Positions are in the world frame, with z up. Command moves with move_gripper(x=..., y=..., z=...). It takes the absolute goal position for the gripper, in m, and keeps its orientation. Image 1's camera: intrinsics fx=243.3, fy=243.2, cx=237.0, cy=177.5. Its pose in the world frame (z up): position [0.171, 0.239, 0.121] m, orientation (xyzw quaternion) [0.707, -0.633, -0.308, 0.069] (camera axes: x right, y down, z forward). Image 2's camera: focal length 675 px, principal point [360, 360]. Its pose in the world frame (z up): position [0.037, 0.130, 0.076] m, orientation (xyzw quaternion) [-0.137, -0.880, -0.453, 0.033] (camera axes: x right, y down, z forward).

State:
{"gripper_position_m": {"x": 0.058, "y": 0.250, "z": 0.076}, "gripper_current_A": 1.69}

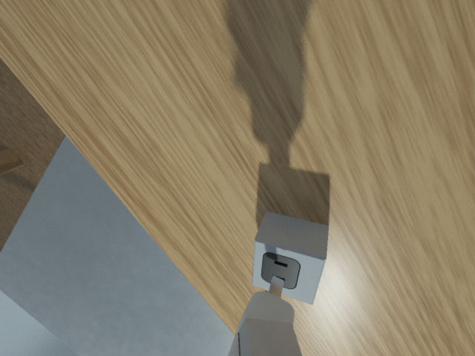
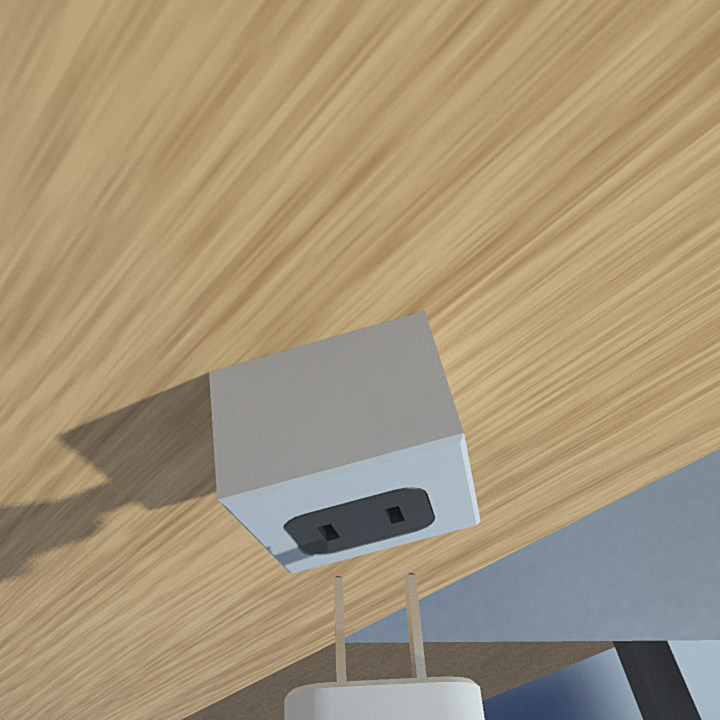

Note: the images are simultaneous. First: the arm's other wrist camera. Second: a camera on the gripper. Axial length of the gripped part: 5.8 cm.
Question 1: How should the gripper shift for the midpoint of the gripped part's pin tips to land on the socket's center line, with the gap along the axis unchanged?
move_gripper(x=0.058, y=0.249, z=0.076)
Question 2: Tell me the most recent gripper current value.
1.69 A
